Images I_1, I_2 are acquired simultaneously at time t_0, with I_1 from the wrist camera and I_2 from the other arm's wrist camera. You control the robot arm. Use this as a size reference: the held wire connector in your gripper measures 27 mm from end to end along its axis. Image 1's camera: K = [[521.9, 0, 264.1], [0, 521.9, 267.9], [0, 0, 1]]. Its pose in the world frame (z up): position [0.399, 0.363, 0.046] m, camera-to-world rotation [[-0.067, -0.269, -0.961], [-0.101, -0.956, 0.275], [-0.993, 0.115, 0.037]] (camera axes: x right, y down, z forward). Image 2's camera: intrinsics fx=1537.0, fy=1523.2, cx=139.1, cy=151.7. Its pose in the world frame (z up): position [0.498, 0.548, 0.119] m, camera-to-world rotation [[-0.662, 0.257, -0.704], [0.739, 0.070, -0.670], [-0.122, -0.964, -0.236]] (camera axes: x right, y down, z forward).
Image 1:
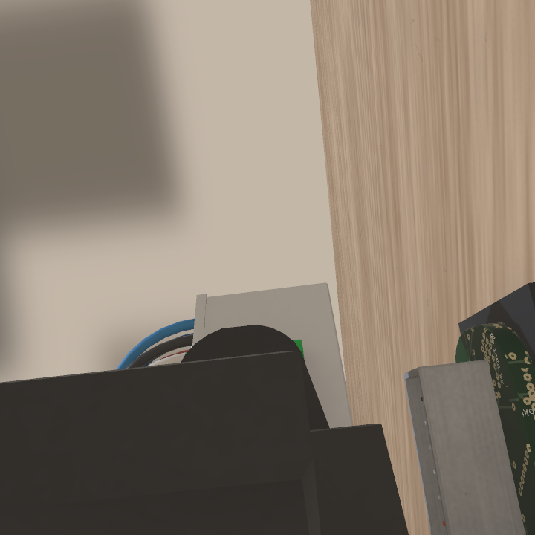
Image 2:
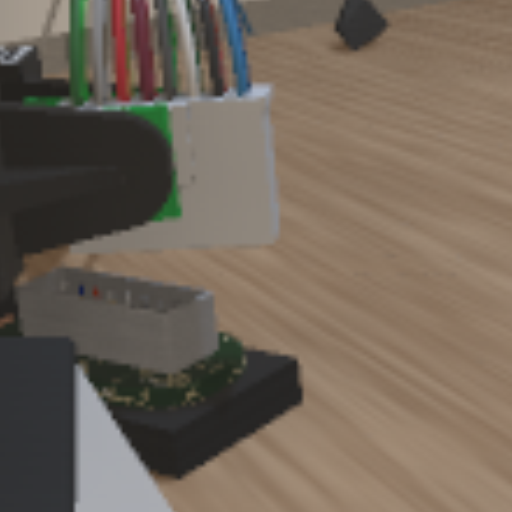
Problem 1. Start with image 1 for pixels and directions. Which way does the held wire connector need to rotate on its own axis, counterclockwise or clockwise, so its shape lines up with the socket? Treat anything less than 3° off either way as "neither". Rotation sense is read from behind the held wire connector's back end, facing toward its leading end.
Clockwise

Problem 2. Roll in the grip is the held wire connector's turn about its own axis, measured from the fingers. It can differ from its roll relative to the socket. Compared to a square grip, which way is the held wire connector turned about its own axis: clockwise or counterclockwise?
Clockwise

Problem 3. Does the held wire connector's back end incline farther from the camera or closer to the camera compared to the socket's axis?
Farther

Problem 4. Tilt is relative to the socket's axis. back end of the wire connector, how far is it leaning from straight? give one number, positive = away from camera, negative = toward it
+1.7°

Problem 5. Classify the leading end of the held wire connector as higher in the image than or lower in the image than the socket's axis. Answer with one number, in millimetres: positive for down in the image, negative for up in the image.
-20

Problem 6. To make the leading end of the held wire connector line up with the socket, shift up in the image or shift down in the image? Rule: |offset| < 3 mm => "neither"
Down
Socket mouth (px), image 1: [430, 486]
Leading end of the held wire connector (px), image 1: [342, 374]
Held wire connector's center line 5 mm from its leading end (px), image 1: [314, 377]
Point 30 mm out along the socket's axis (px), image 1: [257, 504]
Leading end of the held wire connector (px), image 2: [176, 241]
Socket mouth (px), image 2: [110, 288]
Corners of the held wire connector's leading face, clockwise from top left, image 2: [83, 237], [280, 228], [274, 245], [70, 255]
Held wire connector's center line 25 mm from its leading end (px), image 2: [162, 106]
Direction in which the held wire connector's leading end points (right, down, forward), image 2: [0.10, 0.97, 0.21]
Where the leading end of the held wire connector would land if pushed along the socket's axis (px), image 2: [184, 306]
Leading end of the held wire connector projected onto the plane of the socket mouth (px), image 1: [412, 367]

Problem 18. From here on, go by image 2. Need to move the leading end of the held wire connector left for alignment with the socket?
Yes

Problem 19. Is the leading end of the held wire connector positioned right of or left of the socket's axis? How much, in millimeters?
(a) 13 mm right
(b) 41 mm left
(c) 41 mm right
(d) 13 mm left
a
